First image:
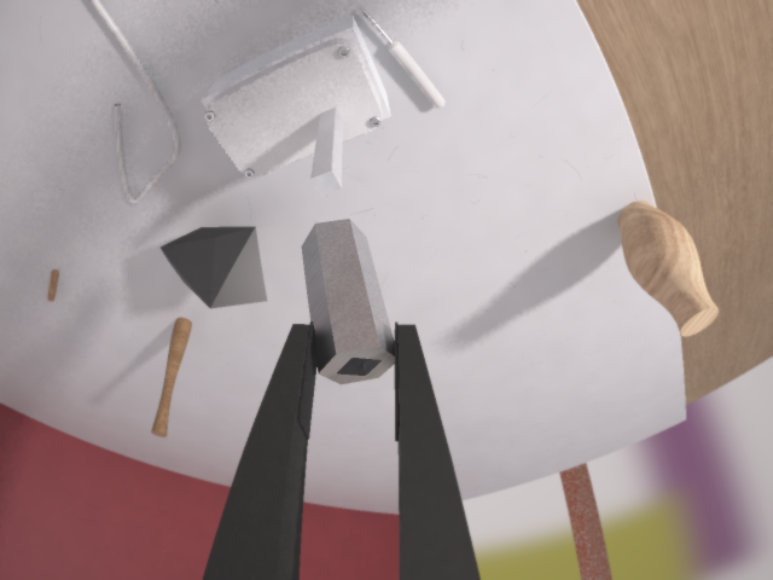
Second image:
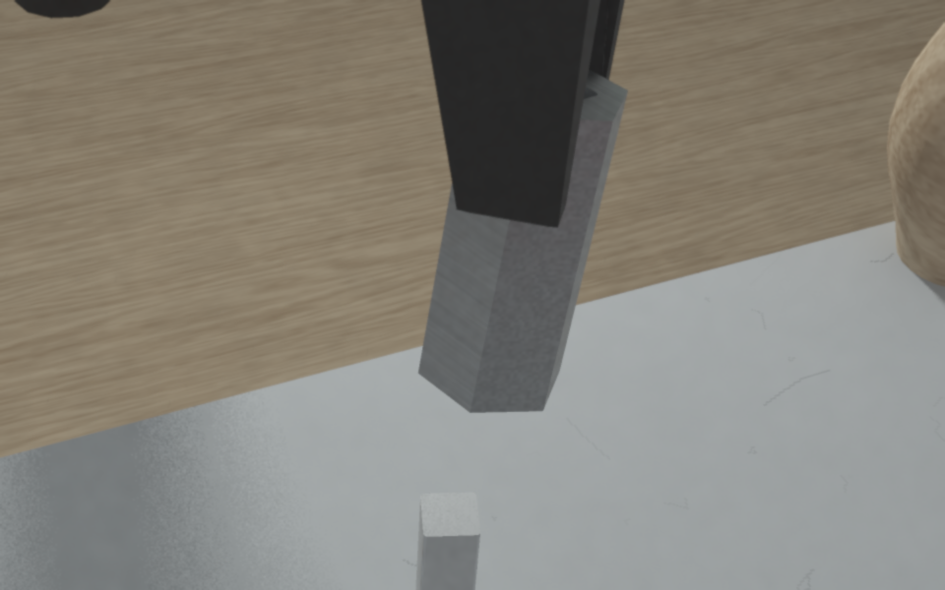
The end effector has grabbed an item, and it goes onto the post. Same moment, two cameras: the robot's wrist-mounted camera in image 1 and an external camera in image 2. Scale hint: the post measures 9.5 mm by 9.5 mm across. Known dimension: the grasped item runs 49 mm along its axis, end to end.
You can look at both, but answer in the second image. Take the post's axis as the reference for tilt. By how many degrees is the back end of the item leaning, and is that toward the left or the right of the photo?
6°, toward the right.
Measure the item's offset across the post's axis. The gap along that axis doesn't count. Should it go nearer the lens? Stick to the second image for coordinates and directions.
Yes
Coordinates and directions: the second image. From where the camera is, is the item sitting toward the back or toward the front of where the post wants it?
back
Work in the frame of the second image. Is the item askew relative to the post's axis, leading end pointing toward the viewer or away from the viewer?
Toward
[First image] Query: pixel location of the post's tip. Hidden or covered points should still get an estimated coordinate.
[326, 183]
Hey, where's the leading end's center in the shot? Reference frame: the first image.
[334, 241]
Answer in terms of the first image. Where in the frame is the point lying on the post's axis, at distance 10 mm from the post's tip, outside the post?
[324, 198]
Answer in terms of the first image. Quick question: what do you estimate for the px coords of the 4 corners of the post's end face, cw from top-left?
[310, 179], [331, 170], [341, 188], [320, 196]
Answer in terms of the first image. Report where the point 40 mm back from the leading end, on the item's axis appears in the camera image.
[353, 340]
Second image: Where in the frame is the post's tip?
[450, 514]
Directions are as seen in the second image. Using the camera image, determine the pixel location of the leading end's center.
[489, 373]
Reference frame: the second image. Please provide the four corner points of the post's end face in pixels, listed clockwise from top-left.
[420, 493], [475, 492], [481, 534], [423, 536]
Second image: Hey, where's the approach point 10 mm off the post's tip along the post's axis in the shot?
[453, 472]
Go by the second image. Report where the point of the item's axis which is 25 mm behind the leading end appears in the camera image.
[518, 235]
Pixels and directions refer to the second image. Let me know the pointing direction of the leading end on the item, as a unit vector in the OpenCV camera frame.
[-0.17, 0.83, 0.53]
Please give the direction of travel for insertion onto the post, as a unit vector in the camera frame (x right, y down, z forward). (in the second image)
[-0.06, 0.77, 0.64]
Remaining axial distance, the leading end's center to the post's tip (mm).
30 mm
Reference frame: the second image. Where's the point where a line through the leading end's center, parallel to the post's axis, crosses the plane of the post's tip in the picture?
[477, 503]
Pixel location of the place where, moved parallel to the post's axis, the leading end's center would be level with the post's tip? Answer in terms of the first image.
[335, 191]
